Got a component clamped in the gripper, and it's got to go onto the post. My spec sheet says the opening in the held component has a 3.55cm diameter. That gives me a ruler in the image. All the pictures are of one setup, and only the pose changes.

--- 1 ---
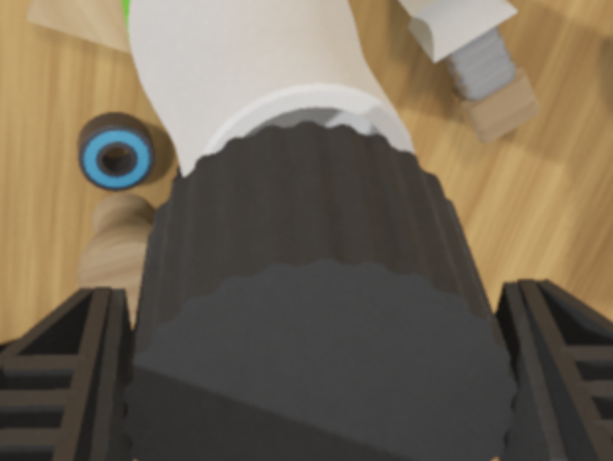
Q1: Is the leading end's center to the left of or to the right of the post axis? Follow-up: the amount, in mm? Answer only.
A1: left, 4.0 mm

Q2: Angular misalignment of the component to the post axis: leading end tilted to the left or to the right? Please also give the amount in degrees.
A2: right, 8 deg

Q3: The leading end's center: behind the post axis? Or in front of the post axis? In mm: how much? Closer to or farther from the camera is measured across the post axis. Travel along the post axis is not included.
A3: in front, 5.0 mm

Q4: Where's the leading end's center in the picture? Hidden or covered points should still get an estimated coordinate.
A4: [303, 266]

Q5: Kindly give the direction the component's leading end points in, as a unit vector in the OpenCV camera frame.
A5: [0.00, -0.60, 0.80]

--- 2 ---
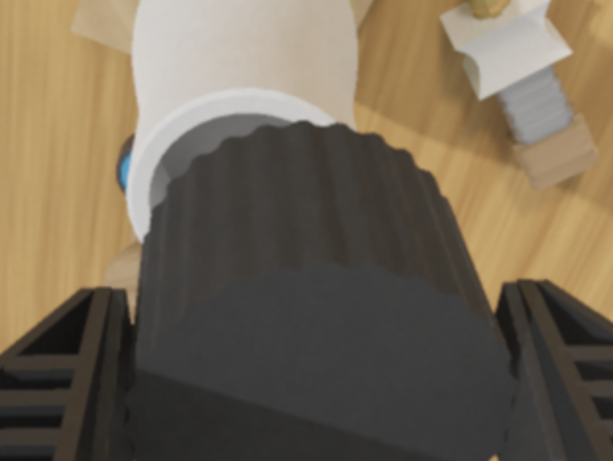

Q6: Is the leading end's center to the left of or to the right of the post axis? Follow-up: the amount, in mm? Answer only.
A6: right, 6.5 mm

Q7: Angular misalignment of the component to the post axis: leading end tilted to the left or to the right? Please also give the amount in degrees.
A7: left, 1 deg

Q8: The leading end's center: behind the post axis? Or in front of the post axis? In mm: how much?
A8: in front, 0.3 mm

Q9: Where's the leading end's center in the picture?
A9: [299, 264]

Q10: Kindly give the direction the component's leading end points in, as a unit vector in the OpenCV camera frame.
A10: [-0.03, -0.61, 0.79]
